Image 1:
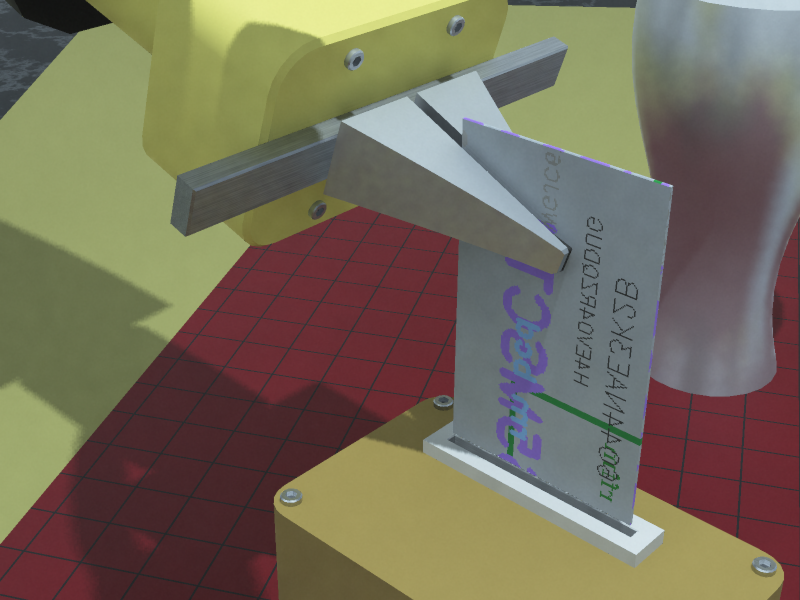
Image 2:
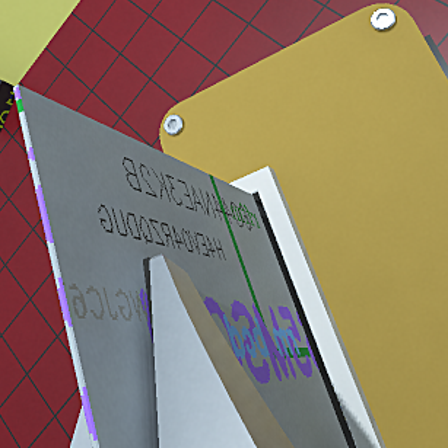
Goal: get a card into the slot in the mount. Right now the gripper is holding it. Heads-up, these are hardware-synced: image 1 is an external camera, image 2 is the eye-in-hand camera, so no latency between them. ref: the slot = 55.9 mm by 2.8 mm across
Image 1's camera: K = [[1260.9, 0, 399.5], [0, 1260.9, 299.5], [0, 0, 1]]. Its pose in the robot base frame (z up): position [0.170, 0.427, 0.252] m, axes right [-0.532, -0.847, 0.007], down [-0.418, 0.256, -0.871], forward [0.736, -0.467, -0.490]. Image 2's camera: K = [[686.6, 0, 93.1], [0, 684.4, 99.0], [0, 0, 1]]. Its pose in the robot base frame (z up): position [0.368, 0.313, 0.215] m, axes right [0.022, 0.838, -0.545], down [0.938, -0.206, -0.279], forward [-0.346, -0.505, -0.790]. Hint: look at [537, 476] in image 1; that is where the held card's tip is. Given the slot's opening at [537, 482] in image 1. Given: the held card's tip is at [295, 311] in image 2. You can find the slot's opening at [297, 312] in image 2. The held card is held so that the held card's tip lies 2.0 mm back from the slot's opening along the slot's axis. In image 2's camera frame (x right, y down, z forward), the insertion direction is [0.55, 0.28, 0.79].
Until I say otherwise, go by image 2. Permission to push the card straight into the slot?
Yes. It's lined up and straight, so push it straight in.
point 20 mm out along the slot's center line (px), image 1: [543, 415]
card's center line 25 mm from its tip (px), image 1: [544, 391]
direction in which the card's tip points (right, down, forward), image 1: [-0.01, 0.87, 0.49]
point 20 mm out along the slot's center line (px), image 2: [264, 309]
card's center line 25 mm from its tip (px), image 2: [252, 307]
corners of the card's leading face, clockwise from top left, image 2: [251, 201], [254, 200], [346, 441], [342, 443]
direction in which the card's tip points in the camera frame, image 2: [0.54, 0.28, 0.79]
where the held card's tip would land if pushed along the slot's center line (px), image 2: [298, 312]
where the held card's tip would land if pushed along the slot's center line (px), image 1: [537, 483]
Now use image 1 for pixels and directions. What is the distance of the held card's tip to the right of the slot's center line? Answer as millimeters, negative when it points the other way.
-0.1
